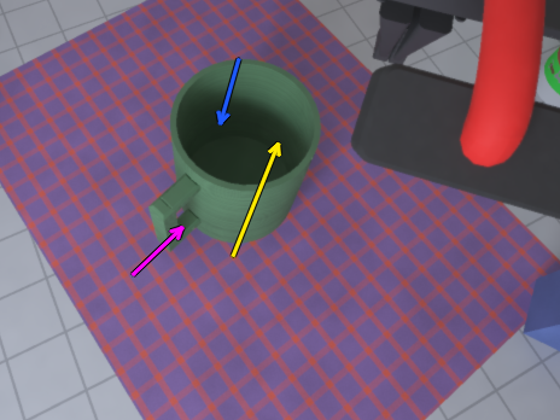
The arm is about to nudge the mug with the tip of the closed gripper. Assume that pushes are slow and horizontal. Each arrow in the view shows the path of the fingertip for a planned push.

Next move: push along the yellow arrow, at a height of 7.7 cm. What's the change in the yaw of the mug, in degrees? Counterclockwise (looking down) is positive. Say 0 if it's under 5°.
40
